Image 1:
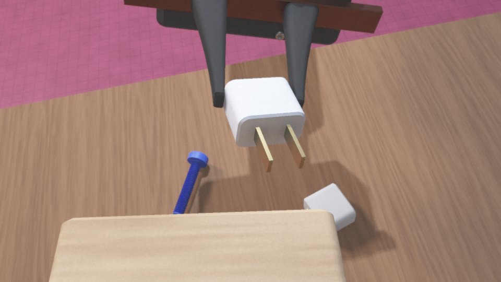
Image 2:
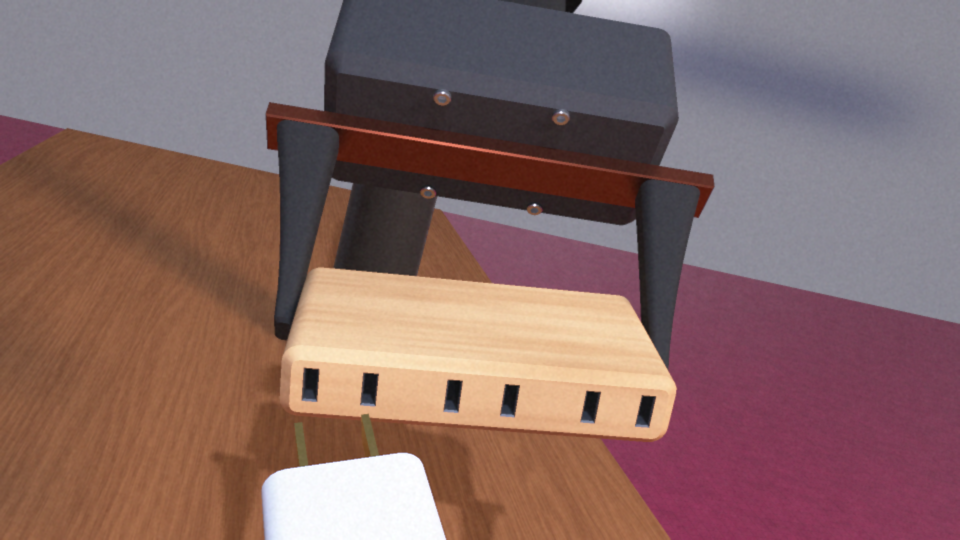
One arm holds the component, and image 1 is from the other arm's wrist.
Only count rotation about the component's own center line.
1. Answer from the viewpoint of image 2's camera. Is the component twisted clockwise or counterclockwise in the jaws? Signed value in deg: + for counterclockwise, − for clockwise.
-1
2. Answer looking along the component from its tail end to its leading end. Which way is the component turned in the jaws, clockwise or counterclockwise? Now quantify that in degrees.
clockwise, 1 degree
